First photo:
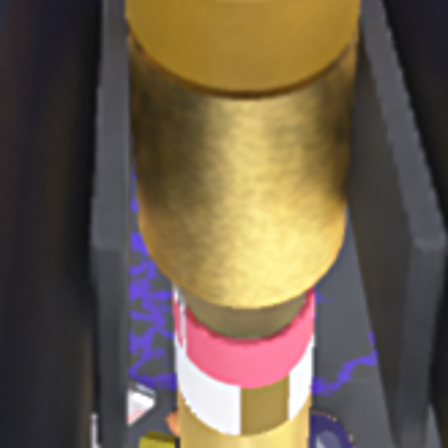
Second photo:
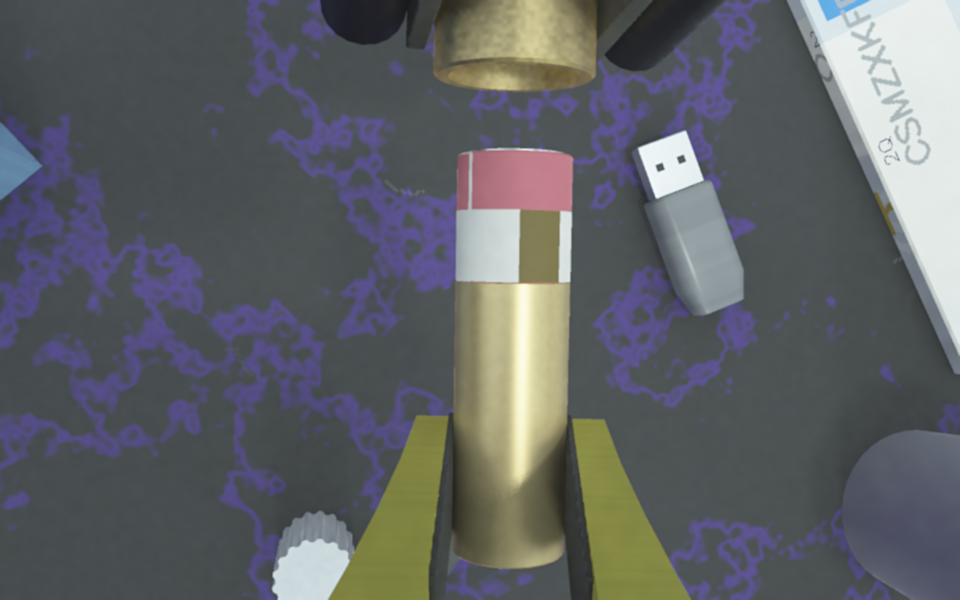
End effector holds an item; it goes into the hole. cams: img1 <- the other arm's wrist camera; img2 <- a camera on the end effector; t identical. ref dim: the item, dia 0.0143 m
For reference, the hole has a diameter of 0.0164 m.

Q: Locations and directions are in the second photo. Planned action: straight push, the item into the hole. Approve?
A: Yes. It's lined up and straight, so guide it straight in.
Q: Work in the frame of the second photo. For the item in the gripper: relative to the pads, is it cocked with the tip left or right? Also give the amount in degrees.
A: 0 deg
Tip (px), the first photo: [243, 275]
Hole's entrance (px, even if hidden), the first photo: [240, 212]
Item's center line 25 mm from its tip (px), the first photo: [243, 415]
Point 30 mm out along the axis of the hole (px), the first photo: [240, 388]
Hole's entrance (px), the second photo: [514, 77]
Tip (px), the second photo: [515, 154]
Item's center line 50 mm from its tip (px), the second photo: [507, 550]
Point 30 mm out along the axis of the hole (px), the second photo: [508, 319]
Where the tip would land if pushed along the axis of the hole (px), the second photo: [516, 77]
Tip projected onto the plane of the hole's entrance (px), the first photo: [243, 215]
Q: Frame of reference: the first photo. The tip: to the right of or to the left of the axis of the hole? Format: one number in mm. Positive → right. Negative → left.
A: 0.3
